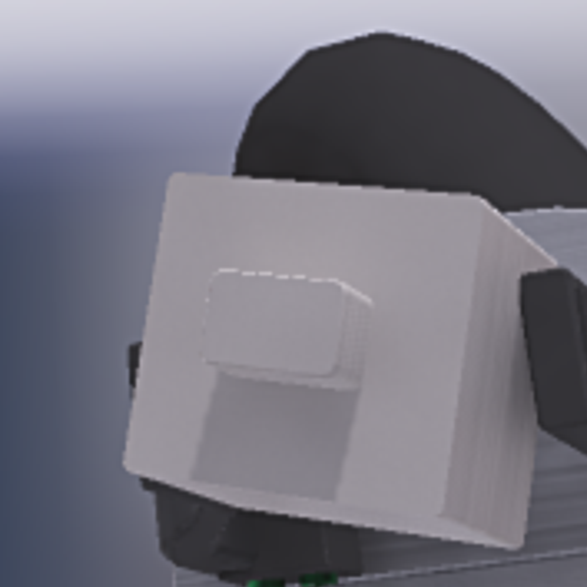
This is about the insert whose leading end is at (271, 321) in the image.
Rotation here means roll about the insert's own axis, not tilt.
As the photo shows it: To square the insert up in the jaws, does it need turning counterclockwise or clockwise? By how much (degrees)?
16° counterclockwise
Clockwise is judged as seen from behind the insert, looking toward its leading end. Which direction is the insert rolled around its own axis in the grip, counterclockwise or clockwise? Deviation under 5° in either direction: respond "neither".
Counterclockwise
